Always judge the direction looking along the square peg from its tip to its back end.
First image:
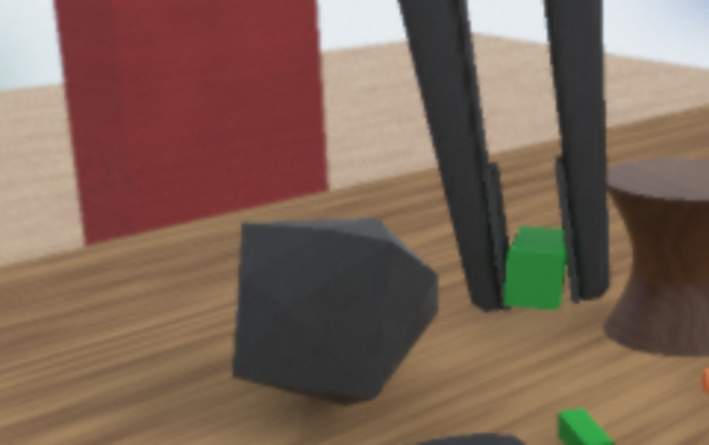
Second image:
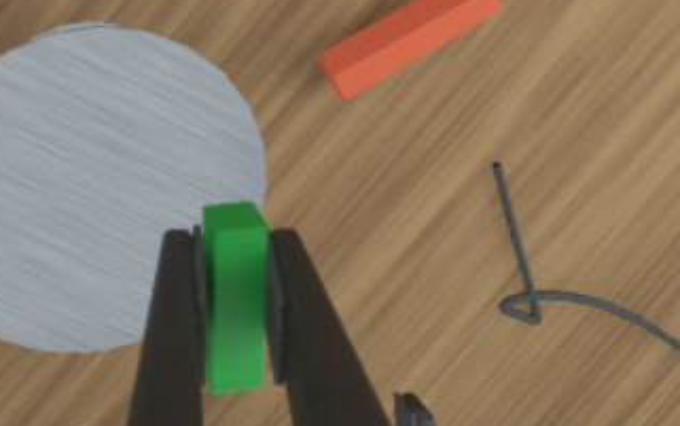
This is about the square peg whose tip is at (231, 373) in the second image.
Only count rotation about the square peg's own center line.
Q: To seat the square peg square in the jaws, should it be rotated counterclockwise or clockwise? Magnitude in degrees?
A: counterclockwise, 12 degrees
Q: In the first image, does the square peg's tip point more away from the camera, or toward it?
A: toward
